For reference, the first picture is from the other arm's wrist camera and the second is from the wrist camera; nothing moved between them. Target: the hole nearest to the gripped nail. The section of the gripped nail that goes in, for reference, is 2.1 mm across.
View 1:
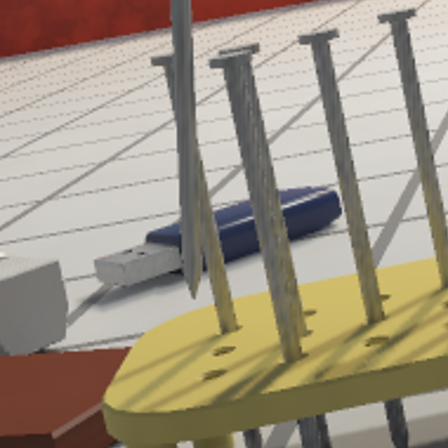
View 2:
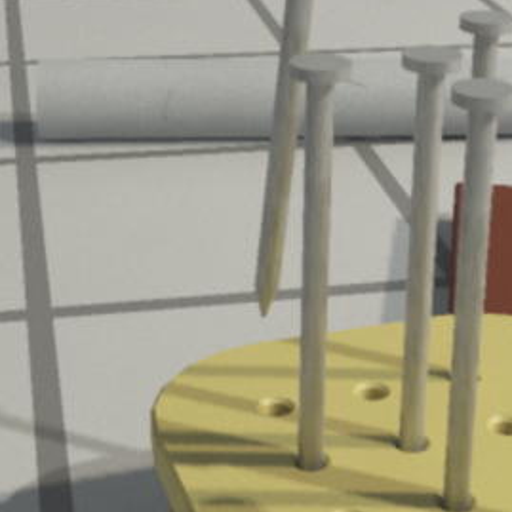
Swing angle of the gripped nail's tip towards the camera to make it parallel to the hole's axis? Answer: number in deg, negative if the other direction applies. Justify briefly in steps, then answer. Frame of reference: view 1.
If it were straight, the gripped nail would be seen about 77° from end-on
It's seen about 78° from end-on
Its back end leans 78 - 77 = 1° further from the camera, so its tip points nearer to the camera
So: -1

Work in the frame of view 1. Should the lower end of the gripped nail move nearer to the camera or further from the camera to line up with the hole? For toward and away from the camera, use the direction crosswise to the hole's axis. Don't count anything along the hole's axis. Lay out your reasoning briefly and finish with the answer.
View 1: tip at (193, 299), hole at (211, 374)
View 2: tip at (263, 317), hole at (276, 406)
Let g be the gap along the axis, d the offset away from view 1's camera, and s the offset to the right in view 1
s ≈ -0.1 mm
In view 1 it looks 8.1 mm out along the axis: 0.96 g + 0.27 d = 8.1
In view 2 it looks -1.2 mm across the axis (right is positive): 0.88 d + 0.48 s = -1.2
Solving: g = 8.8 mm, d = -1.3 mm
So: Further
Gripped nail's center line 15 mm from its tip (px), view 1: (187, 157)
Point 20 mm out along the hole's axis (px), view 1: (172, 194)
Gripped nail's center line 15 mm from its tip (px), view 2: (281, 159)
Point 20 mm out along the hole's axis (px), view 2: (280, 189)
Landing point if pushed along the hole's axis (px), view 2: (262, 409)
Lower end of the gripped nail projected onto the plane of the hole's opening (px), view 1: (211, 378)
